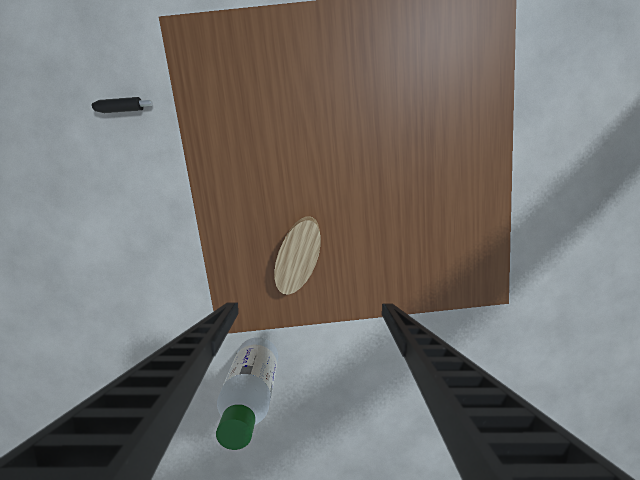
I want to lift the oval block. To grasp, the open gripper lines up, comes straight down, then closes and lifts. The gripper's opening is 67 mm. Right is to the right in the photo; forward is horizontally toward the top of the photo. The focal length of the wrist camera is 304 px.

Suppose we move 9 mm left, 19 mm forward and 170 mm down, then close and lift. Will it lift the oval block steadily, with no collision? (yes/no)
no
